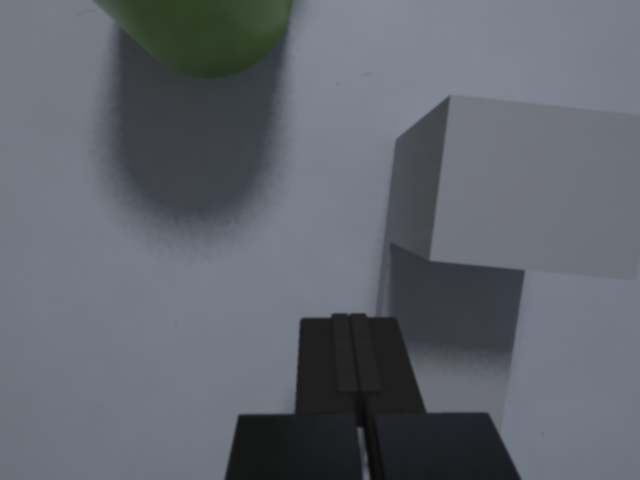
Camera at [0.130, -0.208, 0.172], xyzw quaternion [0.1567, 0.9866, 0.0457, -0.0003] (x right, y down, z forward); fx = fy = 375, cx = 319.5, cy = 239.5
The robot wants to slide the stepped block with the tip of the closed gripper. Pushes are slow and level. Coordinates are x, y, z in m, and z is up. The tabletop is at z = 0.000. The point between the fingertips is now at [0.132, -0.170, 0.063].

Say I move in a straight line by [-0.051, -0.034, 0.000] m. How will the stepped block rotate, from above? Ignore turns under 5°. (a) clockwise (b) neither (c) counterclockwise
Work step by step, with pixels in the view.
The push goes from [348, 330] to [482, 164].
In the view, it goes mostly up.
The center of mass is at [470, 252]. Projected to the push's height, it's at [522, 268].
The push's line passes left of the center of mass.
Pushing up, left of the center of mass, turns it clockwise.
Answer: a

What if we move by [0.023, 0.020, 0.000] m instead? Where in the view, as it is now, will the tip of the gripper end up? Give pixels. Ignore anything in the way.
[296, 413]

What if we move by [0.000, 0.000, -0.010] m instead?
[345, 319]
